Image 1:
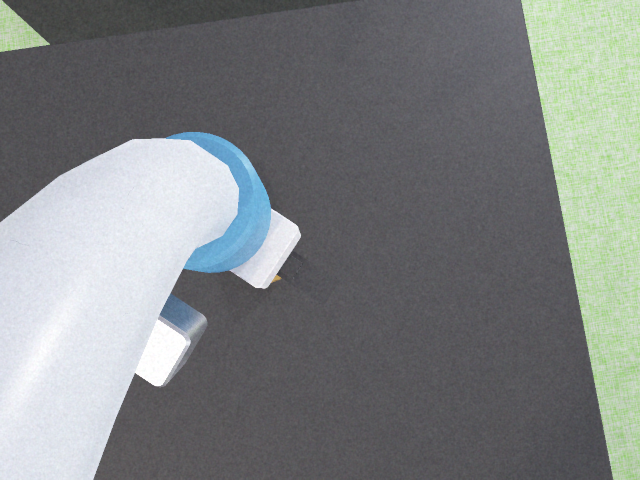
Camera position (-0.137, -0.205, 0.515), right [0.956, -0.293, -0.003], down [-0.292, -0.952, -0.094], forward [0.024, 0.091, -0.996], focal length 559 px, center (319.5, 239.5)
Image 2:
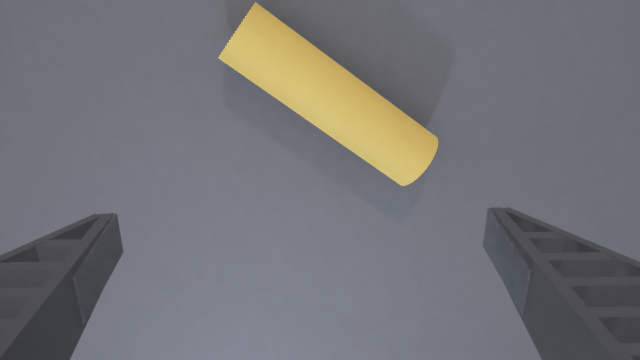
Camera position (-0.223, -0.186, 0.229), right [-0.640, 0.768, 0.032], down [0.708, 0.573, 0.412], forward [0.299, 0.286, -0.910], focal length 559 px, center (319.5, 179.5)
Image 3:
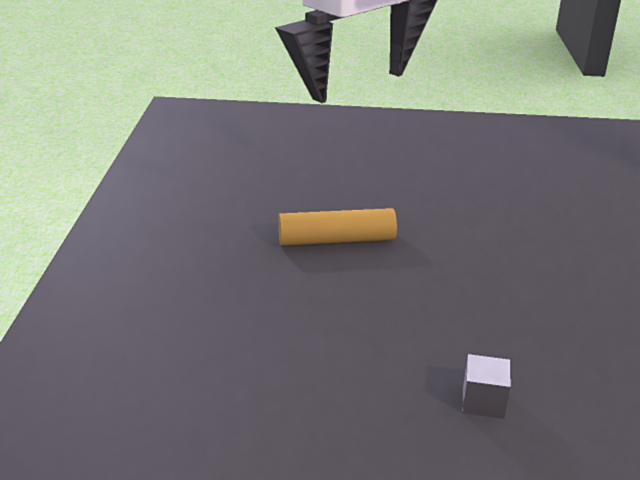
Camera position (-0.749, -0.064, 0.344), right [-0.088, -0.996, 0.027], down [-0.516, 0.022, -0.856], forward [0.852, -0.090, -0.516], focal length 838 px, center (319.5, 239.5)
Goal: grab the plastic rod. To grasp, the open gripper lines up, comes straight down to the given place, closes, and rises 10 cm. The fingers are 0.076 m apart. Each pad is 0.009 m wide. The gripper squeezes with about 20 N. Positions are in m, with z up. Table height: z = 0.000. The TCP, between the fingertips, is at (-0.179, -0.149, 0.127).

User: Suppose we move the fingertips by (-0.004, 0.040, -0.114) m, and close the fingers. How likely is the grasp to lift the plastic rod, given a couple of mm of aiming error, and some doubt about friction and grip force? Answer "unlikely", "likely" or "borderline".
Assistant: borderline

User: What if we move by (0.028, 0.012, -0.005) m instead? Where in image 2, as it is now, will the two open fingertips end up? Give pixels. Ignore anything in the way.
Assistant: (104, 331) and (425, 325)

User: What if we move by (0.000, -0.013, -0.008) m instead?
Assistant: (79, 181) and (433, 177)

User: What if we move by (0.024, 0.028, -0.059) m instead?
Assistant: (208, 239) and (437, 235)

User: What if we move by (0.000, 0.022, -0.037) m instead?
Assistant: (229, 210) and (499, 206)

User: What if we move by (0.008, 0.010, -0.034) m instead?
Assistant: (175, 209) and (453, 205)

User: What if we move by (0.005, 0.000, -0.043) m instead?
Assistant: (155, 168) and (426, 165)

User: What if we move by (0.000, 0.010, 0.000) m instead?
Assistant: (163, 259) and (517, 253)
